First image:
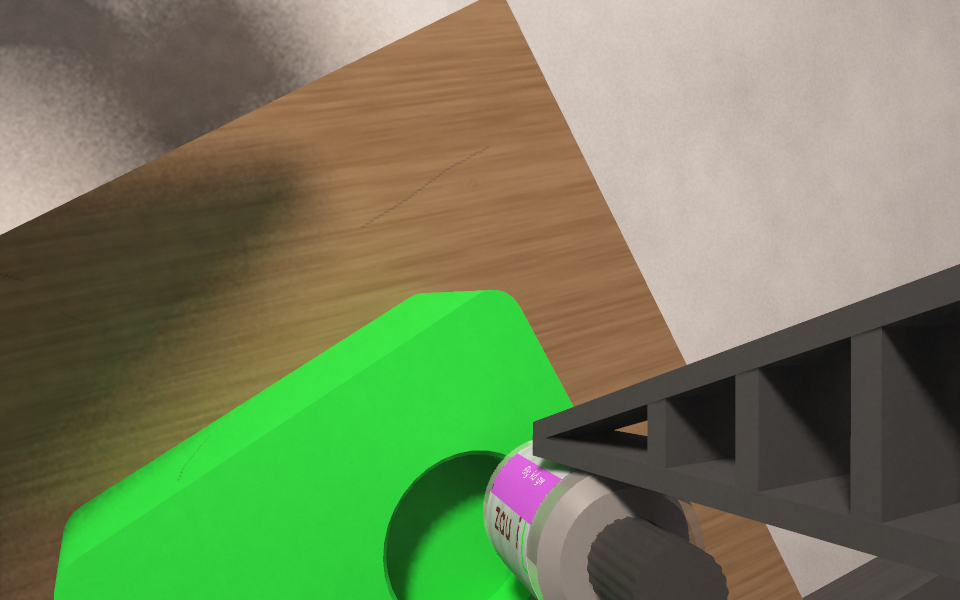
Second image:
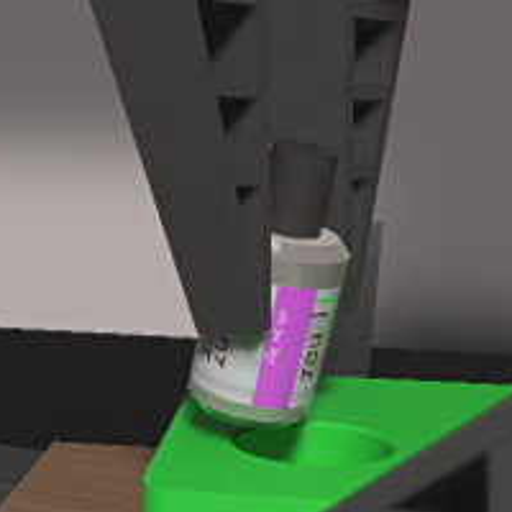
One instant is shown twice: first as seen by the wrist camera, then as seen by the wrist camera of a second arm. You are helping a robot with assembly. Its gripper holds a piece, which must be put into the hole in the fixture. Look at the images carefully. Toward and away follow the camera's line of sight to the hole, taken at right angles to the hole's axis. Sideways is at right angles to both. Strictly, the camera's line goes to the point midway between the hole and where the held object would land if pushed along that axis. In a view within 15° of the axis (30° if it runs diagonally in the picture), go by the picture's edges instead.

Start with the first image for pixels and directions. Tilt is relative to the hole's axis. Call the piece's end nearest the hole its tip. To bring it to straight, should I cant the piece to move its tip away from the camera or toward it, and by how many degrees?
Tip toward the camera, 11°

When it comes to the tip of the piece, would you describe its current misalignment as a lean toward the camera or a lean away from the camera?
Away

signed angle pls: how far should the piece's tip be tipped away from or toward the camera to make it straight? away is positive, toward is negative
-11°

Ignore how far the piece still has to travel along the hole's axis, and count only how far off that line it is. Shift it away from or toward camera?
Toward

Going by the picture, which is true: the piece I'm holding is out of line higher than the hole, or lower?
higher

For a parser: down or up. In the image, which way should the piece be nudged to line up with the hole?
down

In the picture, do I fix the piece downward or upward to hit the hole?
Fix it downward in the picture.

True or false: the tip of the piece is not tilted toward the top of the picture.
False

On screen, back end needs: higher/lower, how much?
Higher, 5°
